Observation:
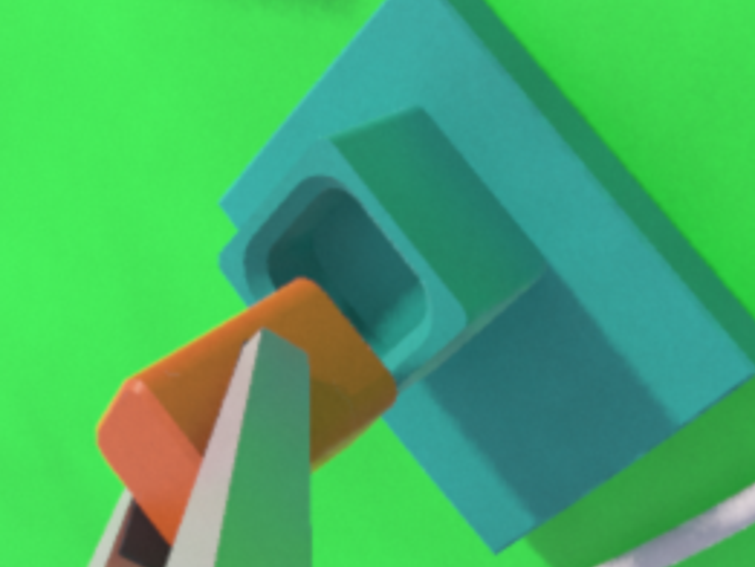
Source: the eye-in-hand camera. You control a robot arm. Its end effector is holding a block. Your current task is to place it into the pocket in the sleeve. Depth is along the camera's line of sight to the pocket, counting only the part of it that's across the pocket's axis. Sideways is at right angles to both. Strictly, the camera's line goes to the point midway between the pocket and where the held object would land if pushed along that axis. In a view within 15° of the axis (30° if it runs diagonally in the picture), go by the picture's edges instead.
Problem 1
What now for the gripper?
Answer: Tilt the block's tail end 3° toward the top of the picture and 9° nearer to the camera, pivoting on its leading end. Move the block 0.7 cm toward the top of the picture and 0.2 cm further from the camera. Then guide it straight in.
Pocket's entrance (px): (332, 289)
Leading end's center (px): (328, 362)
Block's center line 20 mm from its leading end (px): (190, 453)
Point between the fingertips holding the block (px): (220, 403)
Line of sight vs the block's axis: 55°
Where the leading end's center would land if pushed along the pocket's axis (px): (371, 336)
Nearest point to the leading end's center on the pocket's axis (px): (288, 312)
